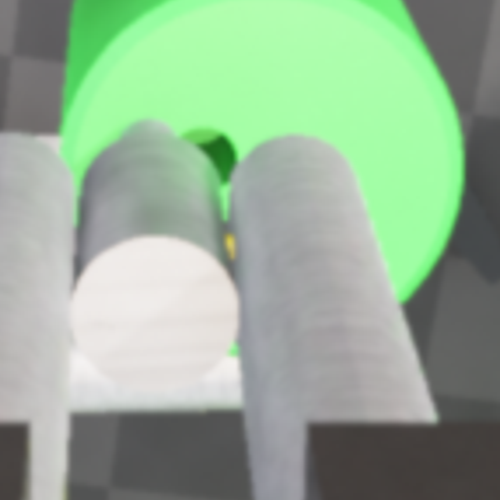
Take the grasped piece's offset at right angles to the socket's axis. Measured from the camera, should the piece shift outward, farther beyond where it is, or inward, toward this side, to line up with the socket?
Outward
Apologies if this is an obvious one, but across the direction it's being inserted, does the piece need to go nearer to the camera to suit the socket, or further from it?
further
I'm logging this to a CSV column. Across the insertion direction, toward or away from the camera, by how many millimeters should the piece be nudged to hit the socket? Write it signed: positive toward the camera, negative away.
-2
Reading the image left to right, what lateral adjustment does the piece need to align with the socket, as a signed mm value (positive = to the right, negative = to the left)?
+4 mm
